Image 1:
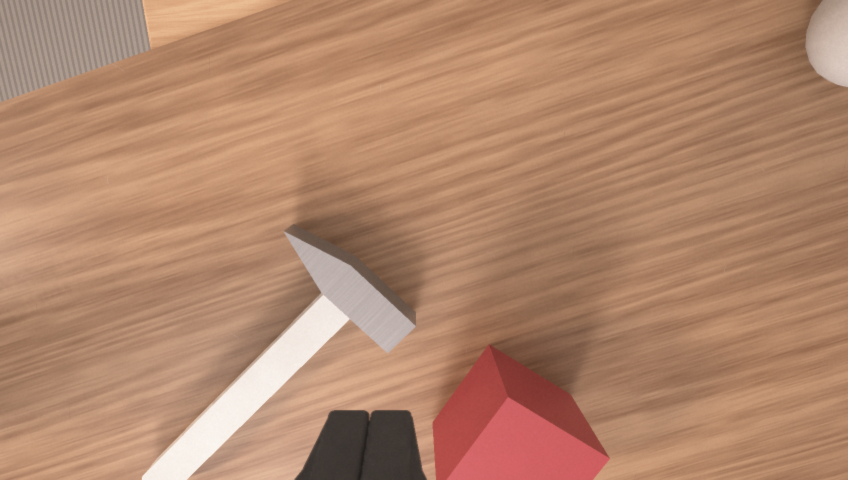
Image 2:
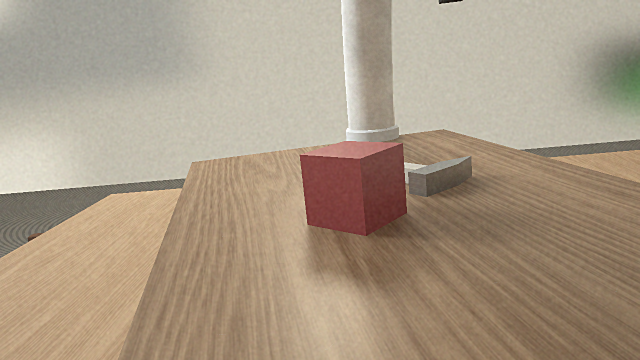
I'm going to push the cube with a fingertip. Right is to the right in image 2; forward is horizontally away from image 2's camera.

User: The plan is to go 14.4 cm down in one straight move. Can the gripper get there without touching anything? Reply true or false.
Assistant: true
